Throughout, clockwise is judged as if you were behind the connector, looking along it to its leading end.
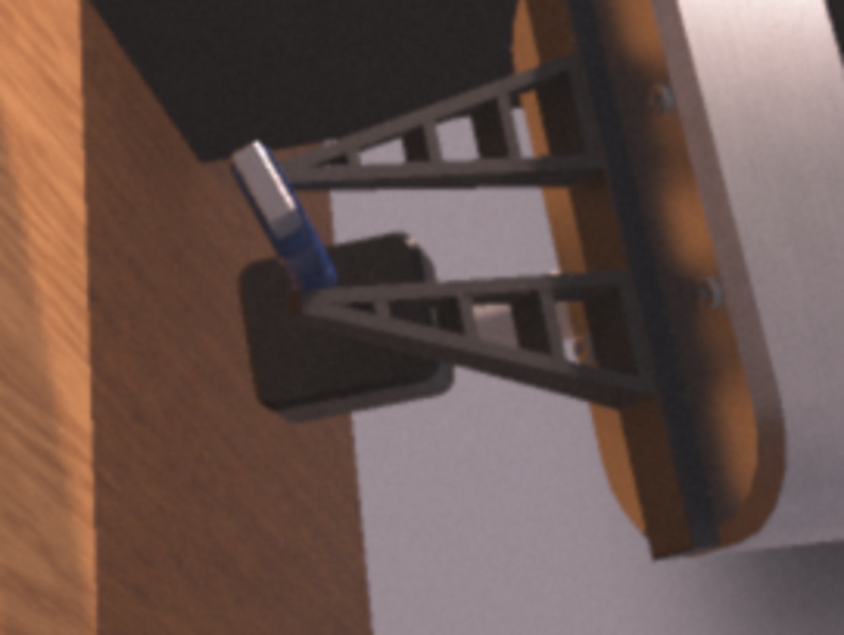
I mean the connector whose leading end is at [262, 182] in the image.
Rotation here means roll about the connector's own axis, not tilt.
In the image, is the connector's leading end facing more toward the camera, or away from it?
Toward

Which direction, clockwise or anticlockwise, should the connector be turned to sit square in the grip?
Anticlockwise
